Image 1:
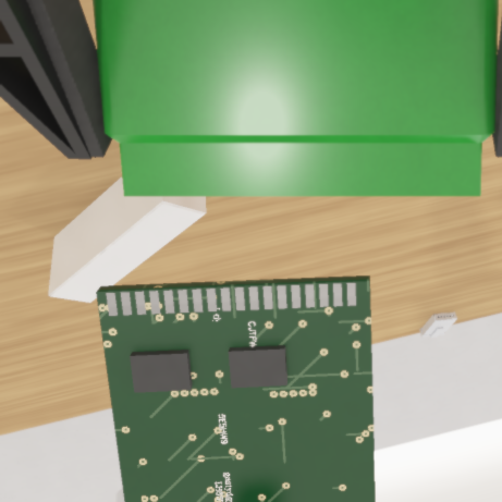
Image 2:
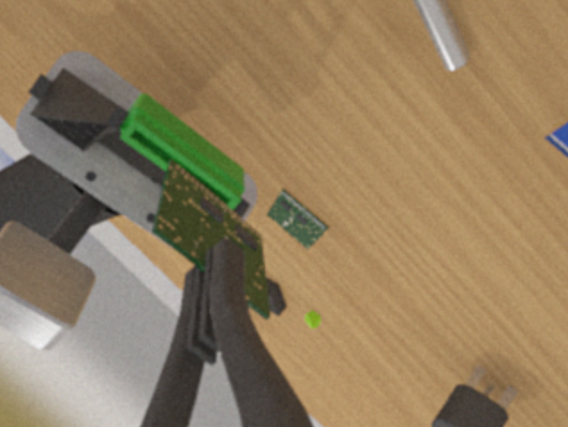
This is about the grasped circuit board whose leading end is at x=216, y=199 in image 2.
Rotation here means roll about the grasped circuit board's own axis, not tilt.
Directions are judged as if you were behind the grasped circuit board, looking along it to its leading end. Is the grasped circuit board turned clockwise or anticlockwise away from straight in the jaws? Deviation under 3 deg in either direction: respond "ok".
ok
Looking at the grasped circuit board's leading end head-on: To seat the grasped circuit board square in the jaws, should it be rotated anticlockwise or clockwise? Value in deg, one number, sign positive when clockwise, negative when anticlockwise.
0.0
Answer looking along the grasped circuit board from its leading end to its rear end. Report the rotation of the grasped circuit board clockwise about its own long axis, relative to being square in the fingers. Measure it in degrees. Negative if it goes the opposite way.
0.0
